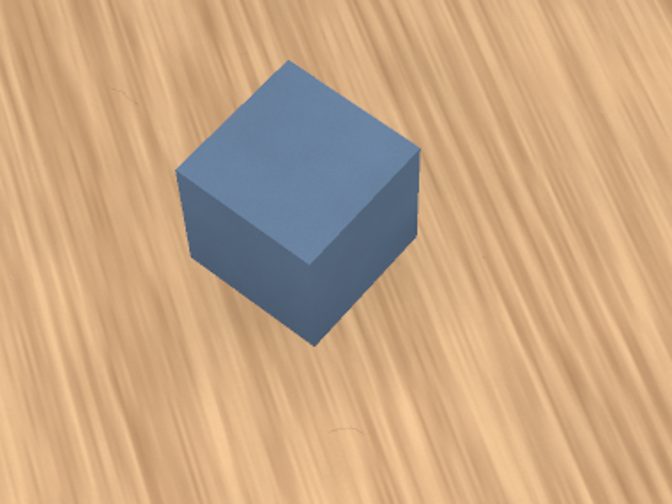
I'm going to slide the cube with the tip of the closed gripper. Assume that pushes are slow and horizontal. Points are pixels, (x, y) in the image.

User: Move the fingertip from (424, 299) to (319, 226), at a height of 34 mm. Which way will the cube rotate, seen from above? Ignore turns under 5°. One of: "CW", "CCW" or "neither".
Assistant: CW
